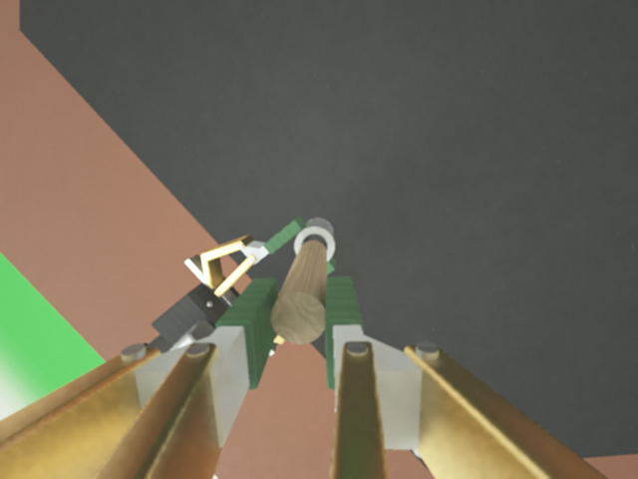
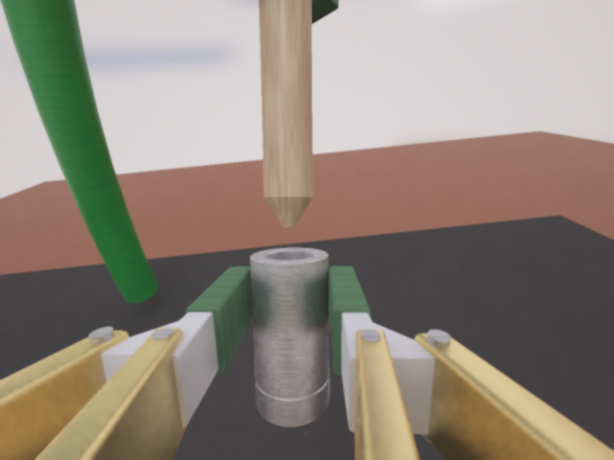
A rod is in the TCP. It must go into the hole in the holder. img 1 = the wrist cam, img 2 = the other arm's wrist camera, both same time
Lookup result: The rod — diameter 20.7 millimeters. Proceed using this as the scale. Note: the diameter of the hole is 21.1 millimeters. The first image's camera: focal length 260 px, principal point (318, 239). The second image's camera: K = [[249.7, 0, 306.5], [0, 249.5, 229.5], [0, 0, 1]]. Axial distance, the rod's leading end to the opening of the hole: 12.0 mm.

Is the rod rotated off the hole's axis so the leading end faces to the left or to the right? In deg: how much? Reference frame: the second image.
0°

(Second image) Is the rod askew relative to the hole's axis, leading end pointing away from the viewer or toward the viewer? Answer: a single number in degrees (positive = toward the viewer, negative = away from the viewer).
0

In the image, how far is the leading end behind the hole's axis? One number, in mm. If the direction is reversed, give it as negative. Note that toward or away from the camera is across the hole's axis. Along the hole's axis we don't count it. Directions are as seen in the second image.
0.0

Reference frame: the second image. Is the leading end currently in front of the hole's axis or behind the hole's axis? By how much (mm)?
0.0 mm
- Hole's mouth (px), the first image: (314, 246)
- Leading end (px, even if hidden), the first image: (313, 250)
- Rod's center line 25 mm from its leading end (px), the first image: (311, 258)
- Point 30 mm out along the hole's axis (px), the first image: (312, 256)
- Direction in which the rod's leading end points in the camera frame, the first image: [0.03, -0.19, 0.98]
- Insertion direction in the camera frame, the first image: [0.04, -0.19, 0.98]
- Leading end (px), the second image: (289, 226)
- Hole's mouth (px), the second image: (289, 254)
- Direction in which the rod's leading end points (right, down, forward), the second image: [0.01, 1.00, 0.10]
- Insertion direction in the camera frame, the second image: [0.02, 0.99, 0.10]
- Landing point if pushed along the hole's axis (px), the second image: (289, 254)
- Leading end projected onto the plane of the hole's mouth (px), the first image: (314, 246)
